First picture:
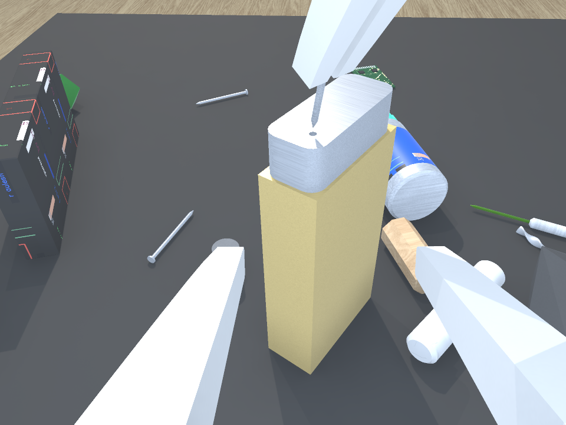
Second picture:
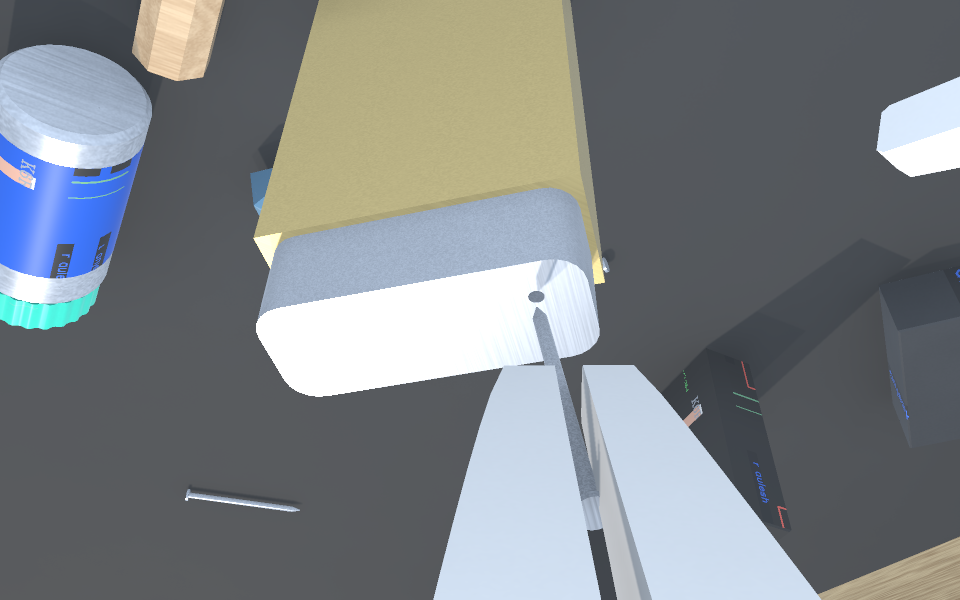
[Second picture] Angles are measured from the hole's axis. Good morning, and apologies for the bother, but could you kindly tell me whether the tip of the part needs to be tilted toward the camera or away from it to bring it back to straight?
Toward
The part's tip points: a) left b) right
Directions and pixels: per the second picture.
a
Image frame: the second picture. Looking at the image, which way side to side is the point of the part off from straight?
Left
